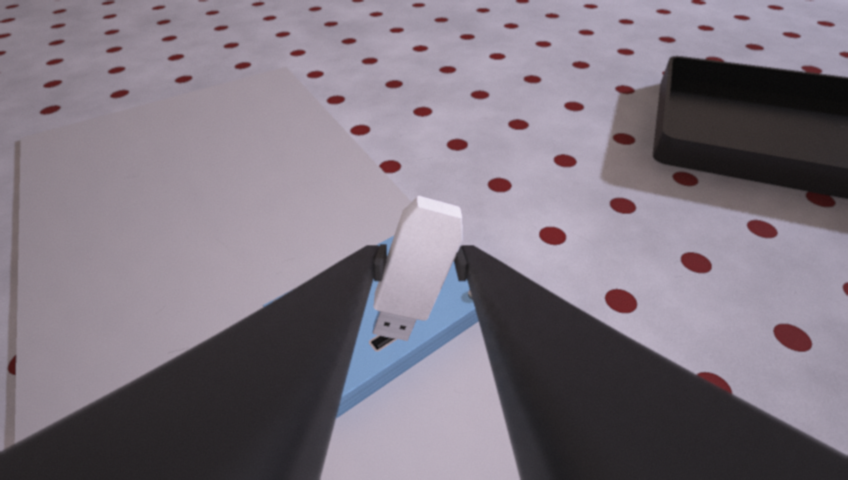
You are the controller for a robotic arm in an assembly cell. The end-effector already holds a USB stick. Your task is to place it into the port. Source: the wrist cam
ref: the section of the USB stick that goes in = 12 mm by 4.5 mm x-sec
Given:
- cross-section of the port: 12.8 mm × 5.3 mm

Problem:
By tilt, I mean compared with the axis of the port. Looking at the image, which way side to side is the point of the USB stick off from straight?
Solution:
Left

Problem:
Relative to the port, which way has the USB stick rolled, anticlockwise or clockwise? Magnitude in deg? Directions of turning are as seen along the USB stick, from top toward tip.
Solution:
Clockwise, 37 degrees

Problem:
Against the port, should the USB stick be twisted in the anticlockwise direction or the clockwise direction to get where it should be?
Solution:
anticlockwise

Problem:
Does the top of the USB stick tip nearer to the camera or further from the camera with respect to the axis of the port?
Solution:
Further

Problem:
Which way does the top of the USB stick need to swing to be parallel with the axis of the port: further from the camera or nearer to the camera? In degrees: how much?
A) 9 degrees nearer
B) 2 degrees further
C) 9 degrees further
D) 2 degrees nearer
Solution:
A

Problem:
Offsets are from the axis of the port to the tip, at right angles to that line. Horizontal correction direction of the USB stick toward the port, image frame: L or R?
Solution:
L

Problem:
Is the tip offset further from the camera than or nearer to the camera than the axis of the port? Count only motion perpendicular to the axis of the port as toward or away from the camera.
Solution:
Nearer

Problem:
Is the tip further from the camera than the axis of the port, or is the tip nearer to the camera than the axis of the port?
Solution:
Nearer

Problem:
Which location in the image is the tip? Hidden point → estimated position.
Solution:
(390, 333)

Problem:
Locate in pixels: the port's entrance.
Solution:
(386, 338)

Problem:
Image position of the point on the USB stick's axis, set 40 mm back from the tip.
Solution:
(428, 235)

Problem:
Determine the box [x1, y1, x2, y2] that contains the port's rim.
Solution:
[370, 326, 402, 350]

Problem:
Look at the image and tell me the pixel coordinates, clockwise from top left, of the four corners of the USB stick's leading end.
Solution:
(373, 324), (407, 331), (407, 341), (372, 334)

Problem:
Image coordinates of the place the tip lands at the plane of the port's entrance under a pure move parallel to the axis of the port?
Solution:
(397, 386)
